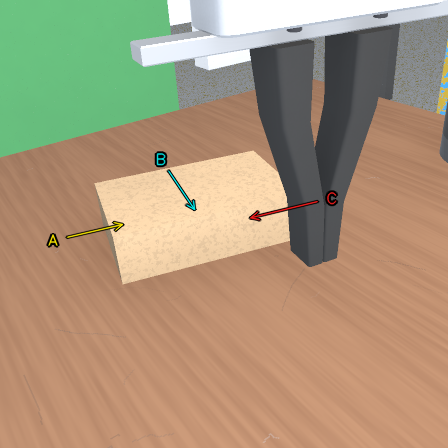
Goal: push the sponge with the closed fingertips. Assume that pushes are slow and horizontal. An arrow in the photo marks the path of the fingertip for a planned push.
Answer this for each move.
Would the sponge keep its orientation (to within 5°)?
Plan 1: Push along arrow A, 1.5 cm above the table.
Yes
